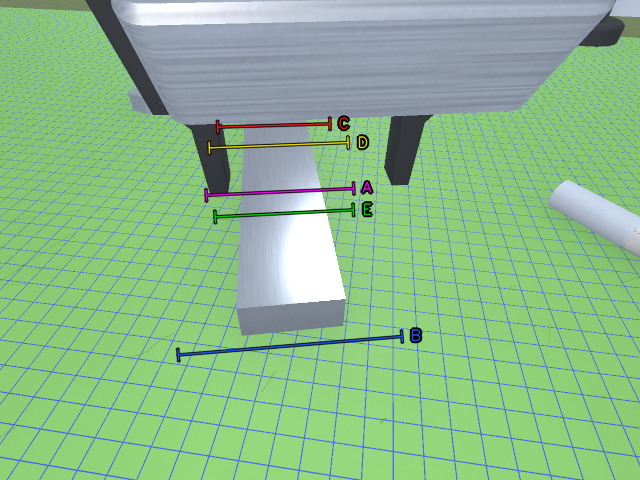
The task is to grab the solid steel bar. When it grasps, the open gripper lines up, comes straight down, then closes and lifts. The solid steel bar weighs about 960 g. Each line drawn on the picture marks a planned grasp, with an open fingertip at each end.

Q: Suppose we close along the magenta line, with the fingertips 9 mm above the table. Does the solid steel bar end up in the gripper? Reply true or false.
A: true
